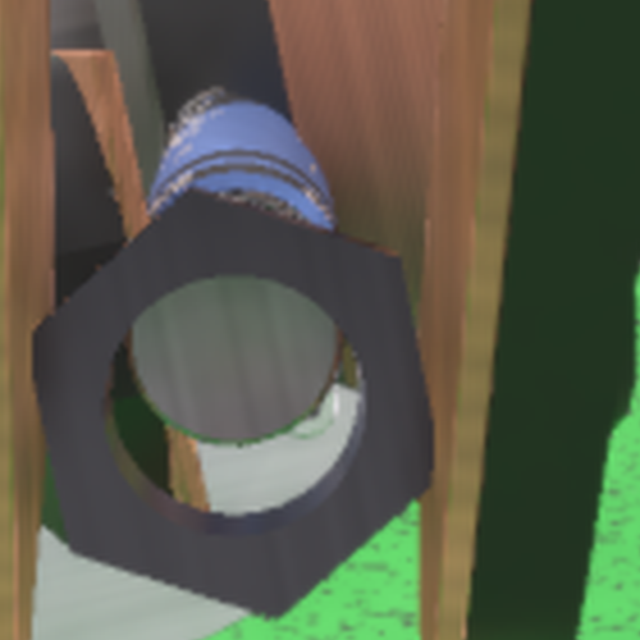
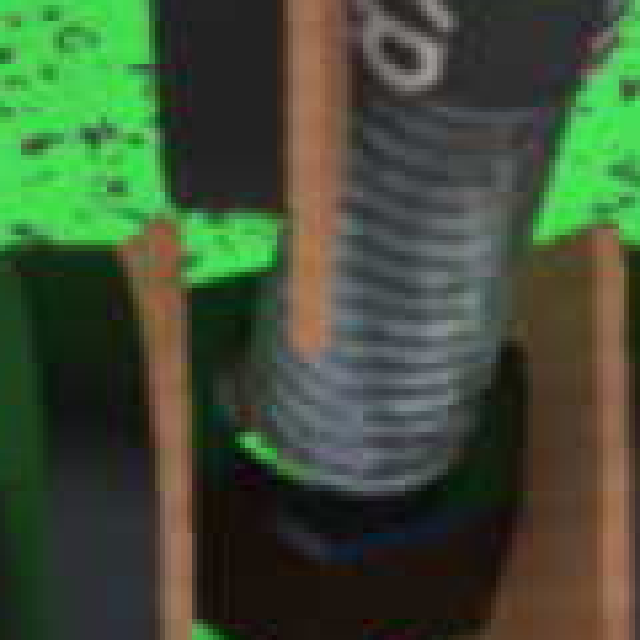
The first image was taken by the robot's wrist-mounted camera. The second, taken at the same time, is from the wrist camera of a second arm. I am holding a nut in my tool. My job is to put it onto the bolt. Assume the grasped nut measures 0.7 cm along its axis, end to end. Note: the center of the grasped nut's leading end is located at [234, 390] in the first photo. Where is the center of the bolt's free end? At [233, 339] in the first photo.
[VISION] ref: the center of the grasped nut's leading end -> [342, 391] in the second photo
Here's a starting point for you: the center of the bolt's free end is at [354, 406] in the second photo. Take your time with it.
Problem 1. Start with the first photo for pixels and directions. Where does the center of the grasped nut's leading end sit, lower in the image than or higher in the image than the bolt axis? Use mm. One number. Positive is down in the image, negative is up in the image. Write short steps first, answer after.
Leading end at [234, 390], bolt at [233, 339]
Gap along the axis ≈ 1.2 mm
Pushed straight on, it lands at [234, 386]
Its miss has a component of 46.2 px down in the image
Scale that way ≈ 27.95 px/mm
Offset = 46.2 / 27.95 = 1.7 mm
Answer: 1.7

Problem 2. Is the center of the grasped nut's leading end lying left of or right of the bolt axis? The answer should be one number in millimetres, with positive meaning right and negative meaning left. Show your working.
Leading end at [234, 390], bolt at [233, 339]
Gap along the axis ≈ 1.2 mm
Pushed straight on, it lands at [234, 386]
Its miss has a component of 1.4 px right
Scale that way ≈ 28.14 px/mm
Offset = 1.4 / 28.14 = 0.0 mm
Answer: 0.0

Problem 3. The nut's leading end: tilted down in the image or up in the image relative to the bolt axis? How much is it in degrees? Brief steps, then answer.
Leading end at [234, 390]
10 mm back along its center line: [233, 415]
If it were straight, that would be at [232, 431]
The difference has a component of 16.1 px up in the image
At about 30.42 px/mm, that's 16.1 / 30.42 = 0.5 mm
Its rear end leans asin(0.5 / 10) = 3° that way, so its leading end points down in the image
Answer: 3° down
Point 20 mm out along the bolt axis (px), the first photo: [229, 418]
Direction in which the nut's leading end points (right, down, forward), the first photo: [0.07, -0.16, 0.98]
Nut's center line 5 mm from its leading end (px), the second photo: [318, 488]
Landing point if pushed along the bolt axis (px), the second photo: [349, 367]

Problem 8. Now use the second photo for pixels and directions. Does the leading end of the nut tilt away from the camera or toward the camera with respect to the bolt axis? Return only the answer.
Away

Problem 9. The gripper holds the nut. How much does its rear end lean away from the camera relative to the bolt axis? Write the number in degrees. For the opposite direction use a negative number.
-3

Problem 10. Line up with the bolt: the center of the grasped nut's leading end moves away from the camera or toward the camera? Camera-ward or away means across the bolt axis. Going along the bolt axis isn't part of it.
Toward

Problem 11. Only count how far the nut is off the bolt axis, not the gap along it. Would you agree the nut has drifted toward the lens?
No
